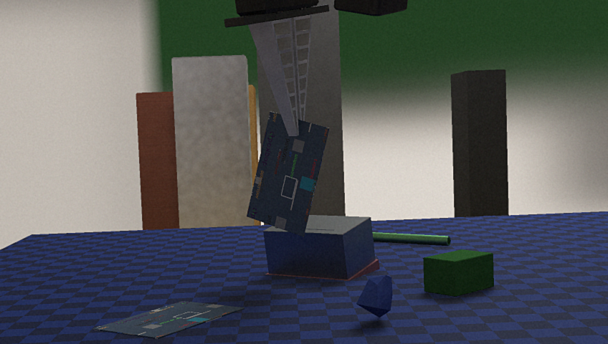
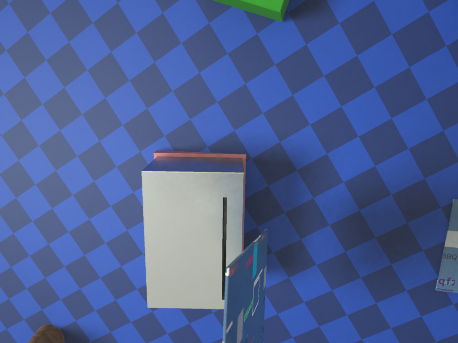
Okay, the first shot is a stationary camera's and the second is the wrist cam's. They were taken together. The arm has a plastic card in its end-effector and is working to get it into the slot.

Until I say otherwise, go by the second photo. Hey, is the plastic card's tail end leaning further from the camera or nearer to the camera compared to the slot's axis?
Nearer
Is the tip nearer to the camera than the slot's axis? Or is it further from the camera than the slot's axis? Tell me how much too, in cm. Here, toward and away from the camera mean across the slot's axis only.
Further, 1.56 cm
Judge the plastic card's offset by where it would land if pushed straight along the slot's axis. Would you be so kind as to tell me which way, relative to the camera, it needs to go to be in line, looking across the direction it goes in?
Toward the camera
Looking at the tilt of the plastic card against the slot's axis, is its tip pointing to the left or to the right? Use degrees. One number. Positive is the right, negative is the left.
11
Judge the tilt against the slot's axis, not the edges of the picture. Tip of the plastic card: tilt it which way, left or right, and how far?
11° to the left
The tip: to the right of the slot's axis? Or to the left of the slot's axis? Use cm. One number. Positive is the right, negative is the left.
1.87
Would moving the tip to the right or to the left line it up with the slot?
Left
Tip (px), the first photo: [274, 226]
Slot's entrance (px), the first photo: [304, 228]
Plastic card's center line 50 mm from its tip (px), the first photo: [288, 164]
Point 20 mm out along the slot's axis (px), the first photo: [301, 204]
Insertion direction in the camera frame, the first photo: [0.12, 0.97, 0.20]
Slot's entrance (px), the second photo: [224, 250]
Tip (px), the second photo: [264, 284]
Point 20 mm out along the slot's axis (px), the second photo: [223, 270]
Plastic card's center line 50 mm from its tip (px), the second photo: [247, 323]
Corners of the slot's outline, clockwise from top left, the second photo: [222, 198], [226, 198], [225, 299], [221, 299]
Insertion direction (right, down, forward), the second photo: [0.01, -0.23, 0.97]
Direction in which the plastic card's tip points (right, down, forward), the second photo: [0.22, 0.04, 0.97]
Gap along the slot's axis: 0.73 cm
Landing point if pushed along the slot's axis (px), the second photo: [263, 276]
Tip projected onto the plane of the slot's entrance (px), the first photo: [275, 235]
